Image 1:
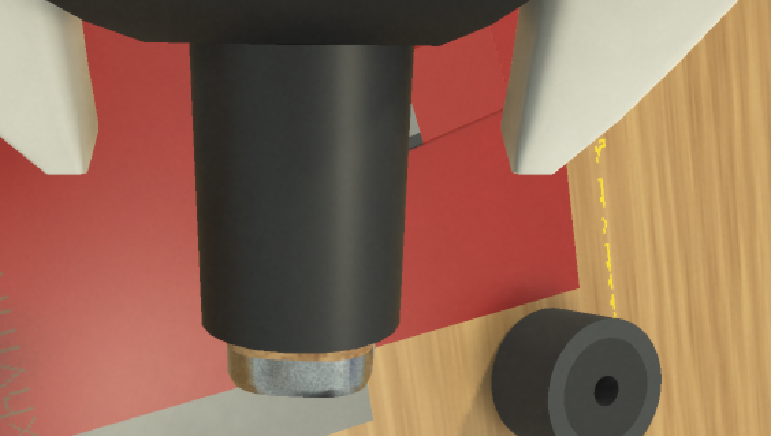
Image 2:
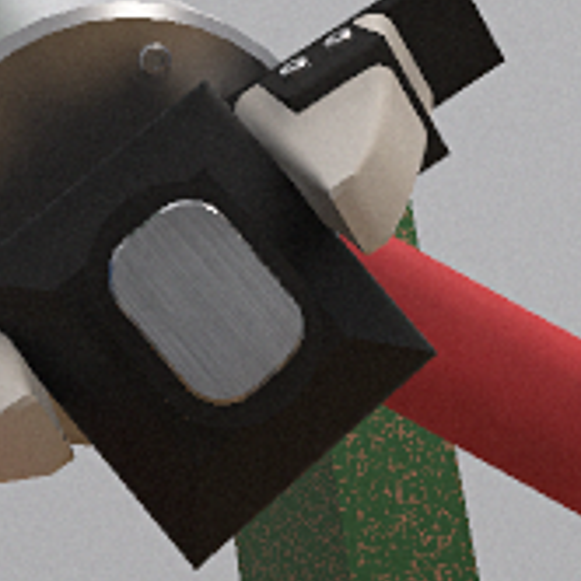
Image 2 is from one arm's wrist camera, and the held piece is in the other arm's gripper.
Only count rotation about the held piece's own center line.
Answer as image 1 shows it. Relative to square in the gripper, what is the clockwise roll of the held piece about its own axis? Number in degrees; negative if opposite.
6.2

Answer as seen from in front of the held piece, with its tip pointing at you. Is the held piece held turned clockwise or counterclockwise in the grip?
counterclockwise

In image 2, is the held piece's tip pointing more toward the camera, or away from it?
toward
